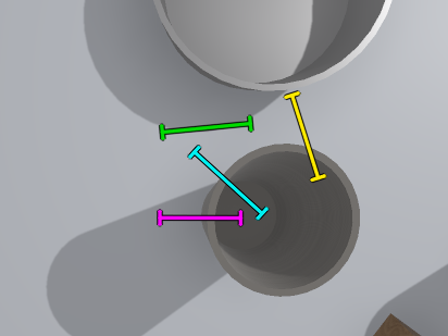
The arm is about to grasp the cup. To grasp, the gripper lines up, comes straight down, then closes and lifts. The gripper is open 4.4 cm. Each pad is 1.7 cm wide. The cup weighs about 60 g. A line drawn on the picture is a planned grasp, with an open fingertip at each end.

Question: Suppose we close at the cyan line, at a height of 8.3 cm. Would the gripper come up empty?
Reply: No
